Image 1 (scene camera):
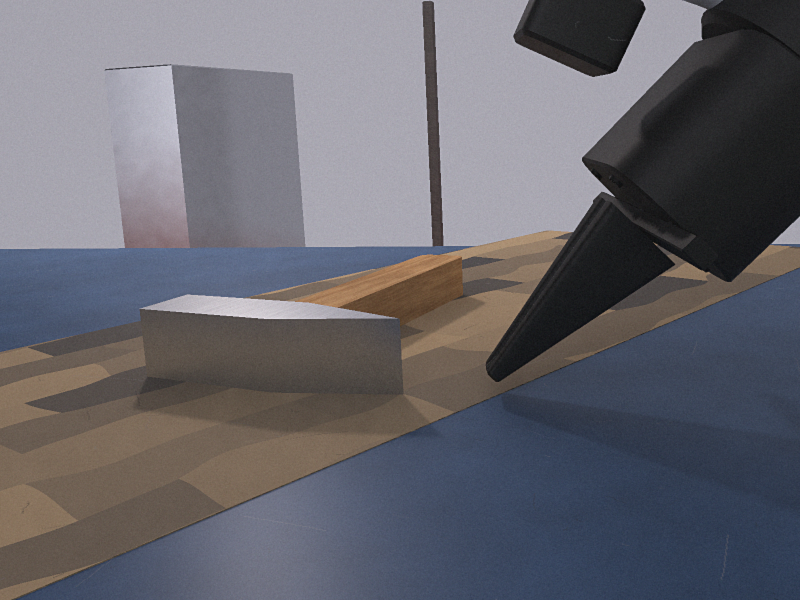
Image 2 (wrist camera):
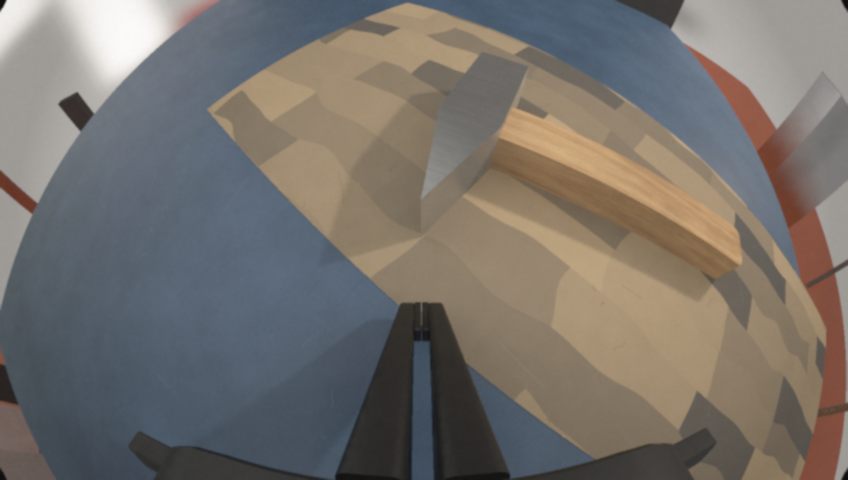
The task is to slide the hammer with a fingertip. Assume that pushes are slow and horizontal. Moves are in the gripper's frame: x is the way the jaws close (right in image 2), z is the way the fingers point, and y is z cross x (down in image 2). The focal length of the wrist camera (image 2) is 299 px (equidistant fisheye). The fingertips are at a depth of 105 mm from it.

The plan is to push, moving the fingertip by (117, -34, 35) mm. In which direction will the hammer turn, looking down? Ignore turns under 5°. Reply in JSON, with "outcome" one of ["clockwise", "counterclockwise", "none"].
{"outcome": "counterclockwise"}
